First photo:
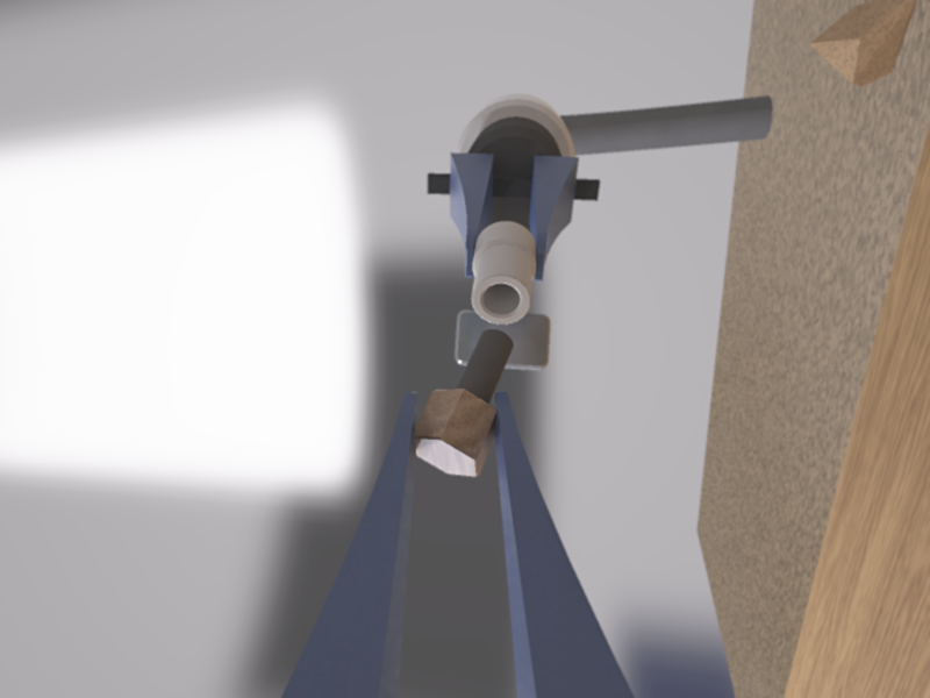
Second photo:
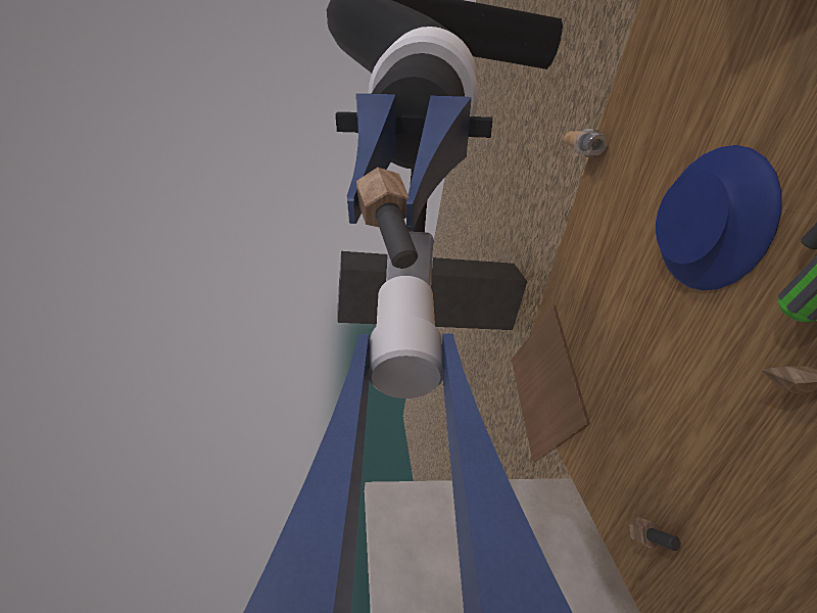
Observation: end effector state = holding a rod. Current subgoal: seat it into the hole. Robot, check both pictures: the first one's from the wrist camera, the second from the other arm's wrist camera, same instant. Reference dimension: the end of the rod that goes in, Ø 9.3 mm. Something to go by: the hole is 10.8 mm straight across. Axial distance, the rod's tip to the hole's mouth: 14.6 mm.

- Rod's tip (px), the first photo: [498, 338]
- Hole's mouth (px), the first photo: [501, 300]
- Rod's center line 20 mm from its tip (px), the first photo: [471, 397]
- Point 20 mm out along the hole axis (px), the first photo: [497, 343]
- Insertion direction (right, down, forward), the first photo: [0.10, -0.62, 0.78]
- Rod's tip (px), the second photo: [405, 261]
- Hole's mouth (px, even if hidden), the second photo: [405, 296]
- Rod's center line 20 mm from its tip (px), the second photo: [389, 218]
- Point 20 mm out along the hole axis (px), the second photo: [405, 257]
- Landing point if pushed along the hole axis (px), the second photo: [405, 290]
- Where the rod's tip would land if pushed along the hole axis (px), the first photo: [501, 307]
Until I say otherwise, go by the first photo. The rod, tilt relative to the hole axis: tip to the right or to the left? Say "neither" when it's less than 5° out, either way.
Right
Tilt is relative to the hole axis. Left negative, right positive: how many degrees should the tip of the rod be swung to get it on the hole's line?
-16°
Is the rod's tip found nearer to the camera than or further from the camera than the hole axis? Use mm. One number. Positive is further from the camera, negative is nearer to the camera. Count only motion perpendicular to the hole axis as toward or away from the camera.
2.4
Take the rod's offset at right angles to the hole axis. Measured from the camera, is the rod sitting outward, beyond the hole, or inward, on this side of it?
Outward
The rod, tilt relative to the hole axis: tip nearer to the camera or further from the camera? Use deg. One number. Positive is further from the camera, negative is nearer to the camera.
-16
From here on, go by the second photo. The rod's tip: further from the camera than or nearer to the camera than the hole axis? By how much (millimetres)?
Nearer, 2.4 mm
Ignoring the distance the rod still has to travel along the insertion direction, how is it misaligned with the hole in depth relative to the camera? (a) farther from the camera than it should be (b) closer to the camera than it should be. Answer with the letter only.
b
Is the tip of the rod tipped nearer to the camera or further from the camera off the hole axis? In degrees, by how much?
Further, 15°
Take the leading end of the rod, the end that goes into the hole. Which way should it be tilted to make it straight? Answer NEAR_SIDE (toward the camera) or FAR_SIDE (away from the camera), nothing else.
NEAR_SIDE
